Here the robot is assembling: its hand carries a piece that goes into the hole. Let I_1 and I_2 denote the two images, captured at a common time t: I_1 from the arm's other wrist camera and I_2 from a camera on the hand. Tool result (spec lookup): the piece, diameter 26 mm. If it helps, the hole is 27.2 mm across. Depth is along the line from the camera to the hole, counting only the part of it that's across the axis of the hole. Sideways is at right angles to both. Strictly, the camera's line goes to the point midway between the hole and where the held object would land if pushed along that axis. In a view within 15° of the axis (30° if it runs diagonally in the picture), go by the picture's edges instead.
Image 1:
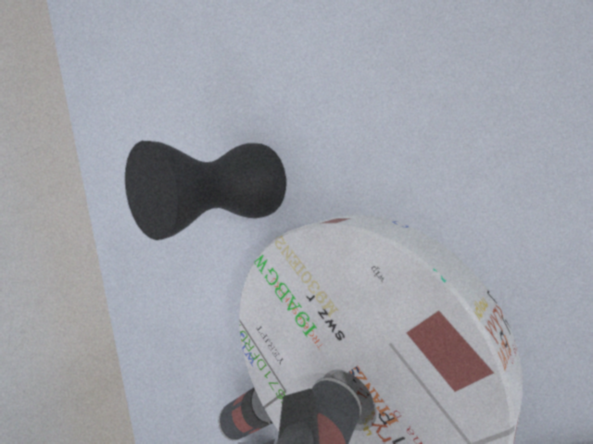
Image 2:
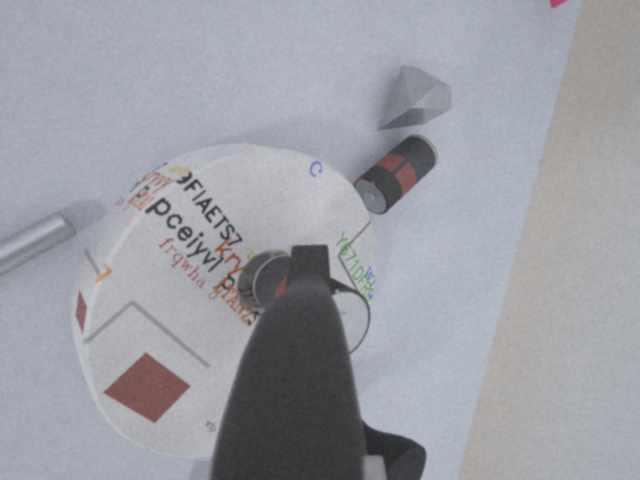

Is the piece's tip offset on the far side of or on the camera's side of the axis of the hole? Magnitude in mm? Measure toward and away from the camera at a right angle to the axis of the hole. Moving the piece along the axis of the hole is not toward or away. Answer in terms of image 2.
far side, 3.9 mm
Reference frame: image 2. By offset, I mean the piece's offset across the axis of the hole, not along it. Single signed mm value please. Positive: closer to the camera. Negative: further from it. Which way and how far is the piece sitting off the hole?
-3.9
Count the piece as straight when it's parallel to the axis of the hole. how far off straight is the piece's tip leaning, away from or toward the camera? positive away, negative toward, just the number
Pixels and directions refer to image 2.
+12°
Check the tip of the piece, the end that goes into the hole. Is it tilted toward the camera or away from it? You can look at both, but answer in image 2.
Away from it
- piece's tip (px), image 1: [336, 400]
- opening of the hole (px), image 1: [347, 399]
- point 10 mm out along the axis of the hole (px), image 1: [336, 411]
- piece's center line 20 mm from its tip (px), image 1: [320, 430]
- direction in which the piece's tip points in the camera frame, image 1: [0.46, -0.24, 0.86]
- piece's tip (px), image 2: [279, 282]
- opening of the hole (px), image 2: [267, 282]
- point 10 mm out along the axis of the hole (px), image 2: [280, 290]
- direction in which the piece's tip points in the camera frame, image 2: [-0.50, -0.19, 0.85]
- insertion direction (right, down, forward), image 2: [-0.64, -0.27, 0.72]
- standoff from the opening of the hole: 2.5 mm
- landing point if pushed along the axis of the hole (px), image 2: [276, 280]
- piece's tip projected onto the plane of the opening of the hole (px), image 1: [339, 397]
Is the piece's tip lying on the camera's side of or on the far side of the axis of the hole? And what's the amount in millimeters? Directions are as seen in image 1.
far side, 3.2 mm
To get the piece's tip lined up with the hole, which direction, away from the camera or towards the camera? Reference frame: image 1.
towards
